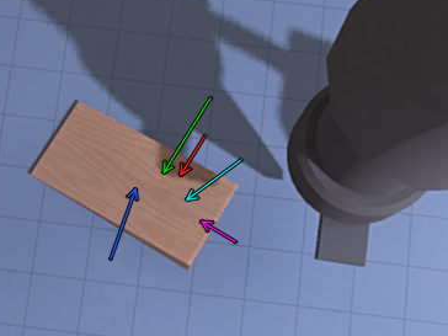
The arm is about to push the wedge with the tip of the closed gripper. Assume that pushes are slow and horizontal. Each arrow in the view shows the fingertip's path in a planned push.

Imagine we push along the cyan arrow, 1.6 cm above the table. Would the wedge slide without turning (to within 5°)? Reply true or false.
false
